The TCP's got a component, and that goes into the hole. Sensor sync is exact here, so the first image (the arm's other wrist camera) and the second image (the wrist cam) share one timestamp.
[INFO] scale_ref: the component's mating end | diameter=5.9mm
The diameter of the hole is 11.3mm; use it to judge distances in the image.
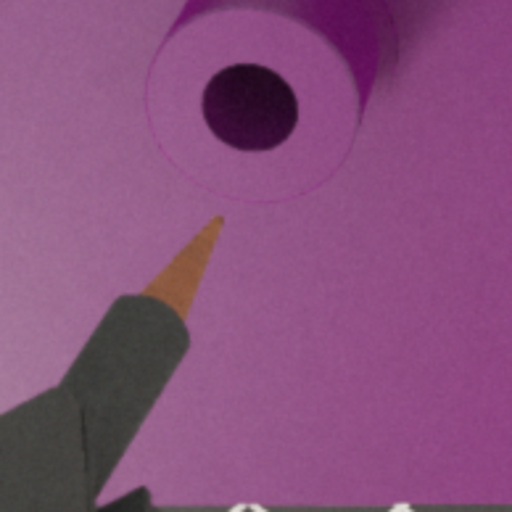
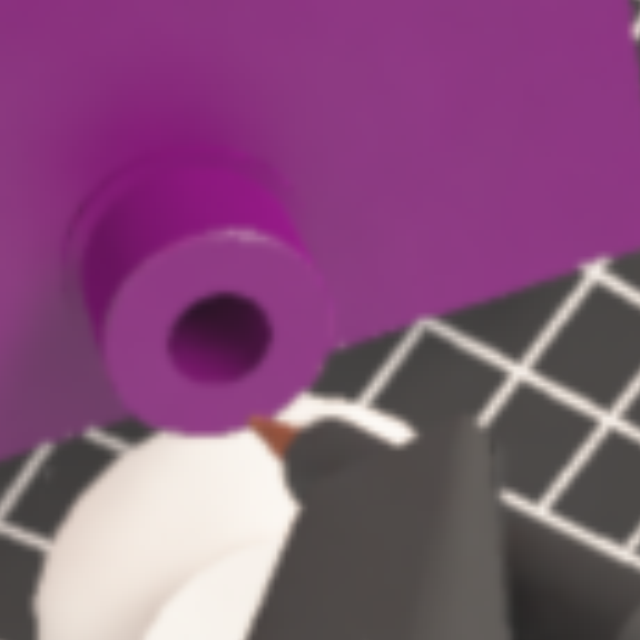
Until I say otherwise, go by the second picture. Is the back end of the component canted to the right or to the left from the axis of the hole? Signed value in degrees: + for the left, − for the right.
-16.9
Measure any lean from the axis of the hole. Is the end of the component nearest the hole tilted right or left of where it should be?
left
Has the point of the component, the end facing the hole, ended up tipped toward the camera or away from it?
Away from it
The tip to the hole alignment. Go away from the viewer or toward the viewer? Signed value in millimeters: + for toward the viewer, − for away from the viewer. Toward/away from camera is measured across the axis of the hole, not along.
-3.0
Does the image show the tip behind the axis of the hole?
No
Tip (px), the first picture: (219, 218)
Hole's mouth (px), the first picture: (249, 108)
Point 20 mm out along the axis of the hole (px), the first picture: (211, 189)
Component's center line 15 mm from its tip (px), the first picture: (155, 317)
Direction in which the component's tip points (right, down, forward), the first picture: [0.48, -0.67, 0.57]
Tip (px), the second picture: (251, 421)
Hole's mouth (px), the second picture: (220, 339)
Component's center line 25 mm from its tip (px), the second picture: (371, 489)
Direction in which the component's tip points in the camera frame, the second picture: [-0.49, -0.16, 0.85]
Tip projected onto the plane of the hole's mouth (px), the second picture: (209, 317)
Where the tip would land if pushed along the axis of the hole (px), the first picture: (257, 131)
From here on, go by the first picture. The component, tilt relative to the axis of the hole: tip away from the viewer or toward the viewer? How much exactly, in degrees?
19.4° toward
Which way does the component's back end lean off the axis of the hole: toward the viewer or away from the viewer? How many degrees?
19.4° away
